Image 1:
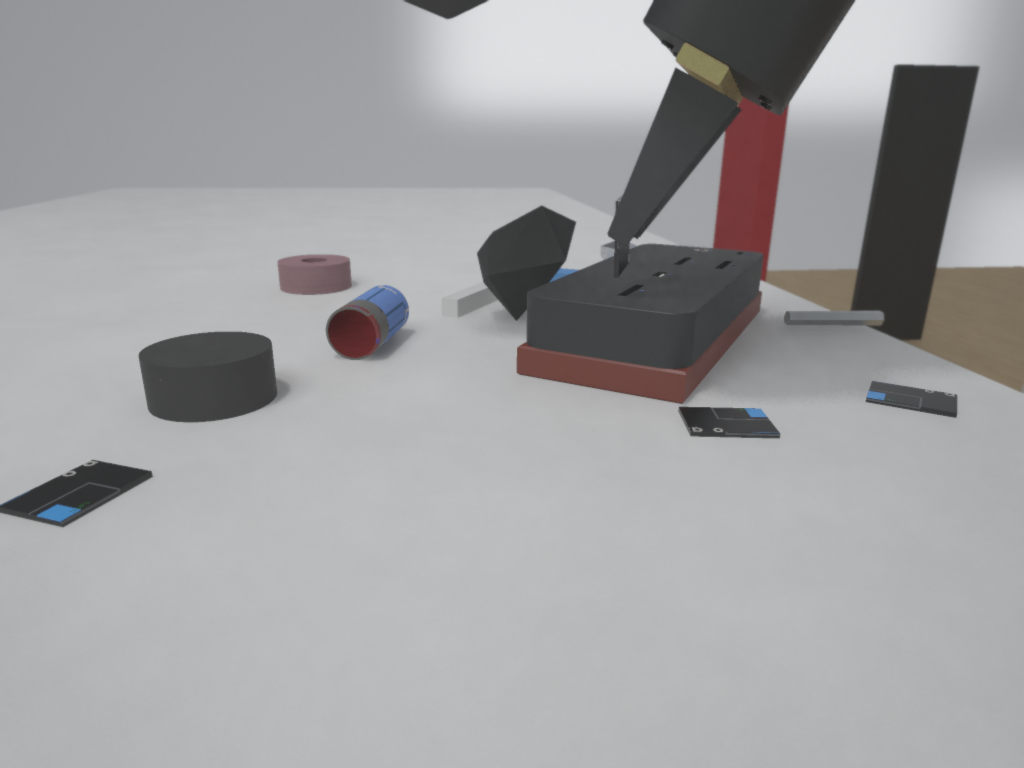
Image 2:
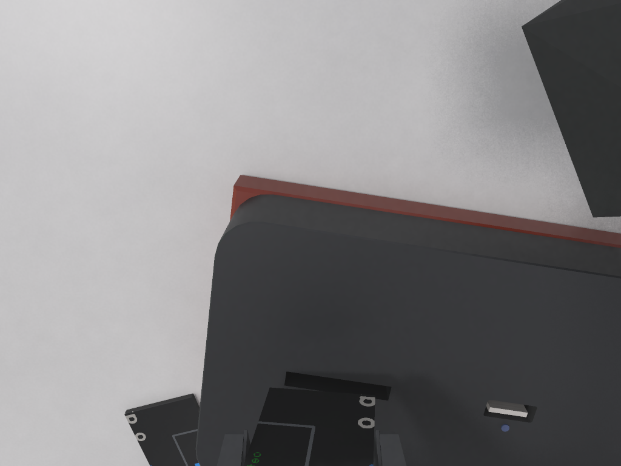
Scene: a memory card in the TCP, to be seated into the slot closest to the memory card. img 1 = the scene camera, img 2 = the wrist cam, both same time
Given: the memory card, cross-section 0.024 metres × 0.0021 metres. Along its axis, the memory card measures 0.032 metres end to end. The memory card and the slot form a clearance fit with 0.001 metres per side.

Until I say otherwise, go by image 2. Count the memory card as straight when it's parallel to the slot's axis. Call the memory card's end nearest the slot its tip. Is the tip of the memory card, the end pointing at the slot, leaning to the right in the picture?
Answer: Yes
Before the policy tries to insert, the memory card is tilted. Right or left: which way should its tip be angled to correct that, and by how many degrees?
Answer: Left, 5 degrees
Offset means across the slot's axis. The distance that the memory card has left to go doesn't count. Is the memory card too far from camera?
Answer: No
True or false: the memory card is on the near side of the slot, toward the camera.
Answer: True
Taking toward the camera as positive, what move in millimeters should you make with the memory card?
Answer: -4.3 mm
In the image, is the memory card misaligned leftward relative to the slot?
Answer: Yes
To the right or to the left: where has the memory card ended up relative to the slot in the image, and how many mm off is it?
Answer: To the left, 3.7 mm
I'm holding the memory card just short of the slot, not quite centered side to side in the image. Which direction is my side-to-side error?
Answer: Leftward.
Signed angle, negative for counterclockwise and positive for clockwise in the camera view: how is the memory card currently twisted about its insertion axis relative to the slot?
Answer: -9°
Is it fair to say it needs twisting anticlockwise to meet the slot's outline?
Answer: No
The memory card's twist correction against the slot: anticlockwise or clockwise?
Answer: The twist correction is clockwise.
